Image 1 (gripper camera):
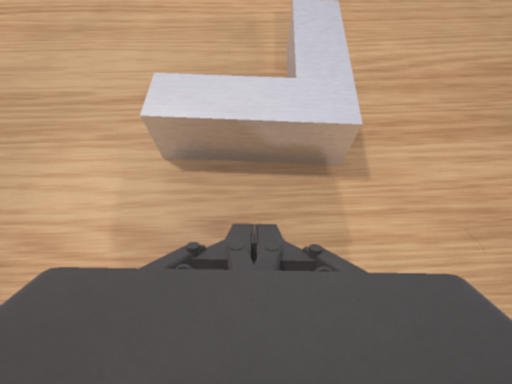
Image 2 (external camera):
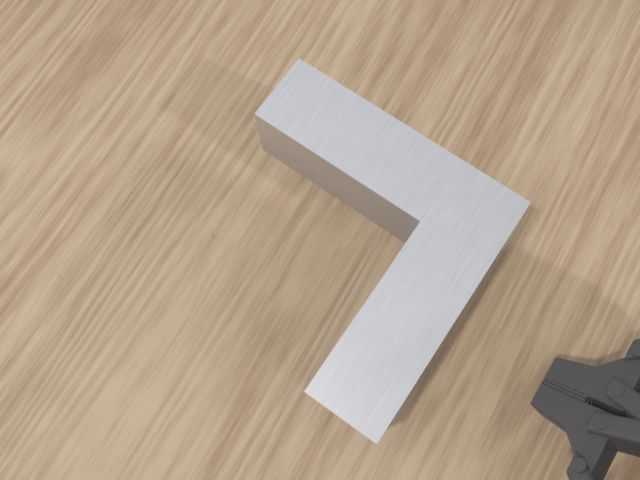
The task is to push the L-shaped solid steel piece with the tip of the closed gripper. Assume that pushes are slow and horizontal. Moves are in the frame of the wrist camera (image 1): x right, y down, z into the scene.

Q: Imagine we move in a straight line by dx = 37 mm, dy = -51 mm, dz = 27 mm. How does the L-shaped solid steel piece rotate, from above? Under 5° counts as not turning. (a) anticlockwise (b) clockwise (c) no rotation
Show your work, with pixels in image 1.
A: The push goes from (254, 235) to (322, 134).
In image 1, it goes mostly up.
The center of mass is at (280, 93). Projected to the push's height, it's at (278, 108).
The push's line passes right of the center of mass.
Pushing up, right of the center of mass, turns it counterclockwise.
Answer: a
